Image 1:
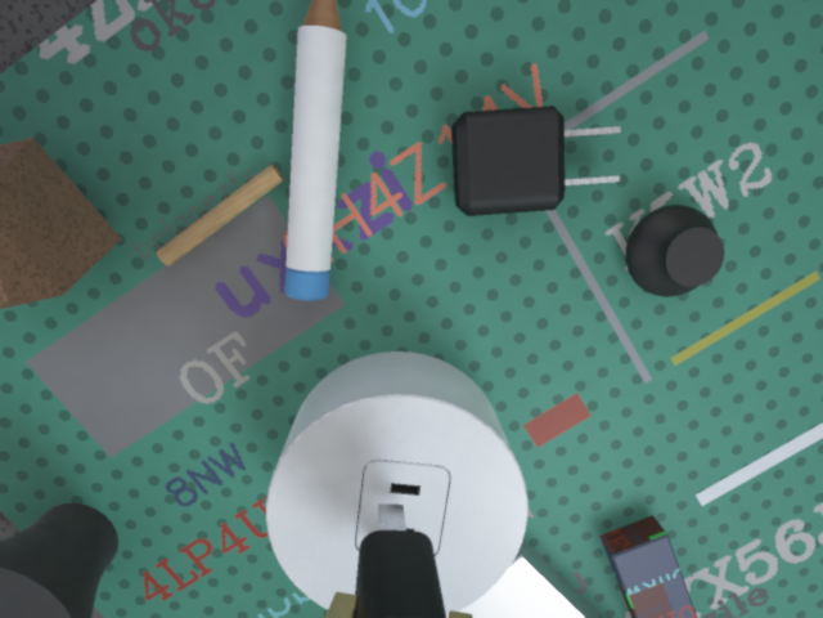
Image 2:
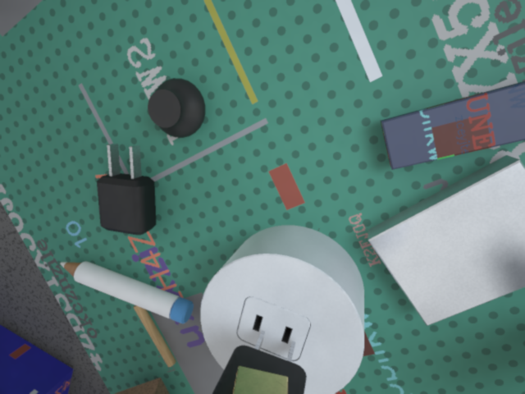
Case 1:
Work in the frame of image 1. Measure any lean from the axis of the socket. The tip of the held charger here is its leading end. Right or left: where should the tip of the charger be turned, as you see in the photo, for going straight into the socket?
right

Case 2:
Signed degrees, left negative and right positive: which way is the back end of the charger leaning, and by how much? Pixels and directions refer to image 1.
+3.2°

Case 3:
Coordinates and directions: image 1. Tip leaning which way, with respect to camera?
Toward the camera.

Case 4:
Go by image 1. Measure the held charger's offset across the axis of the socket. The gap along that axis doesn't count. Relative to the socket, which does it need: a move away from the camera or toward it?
toward

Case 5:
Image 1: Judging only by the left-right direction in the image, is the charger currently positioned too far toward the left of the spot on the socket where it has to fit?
Yes
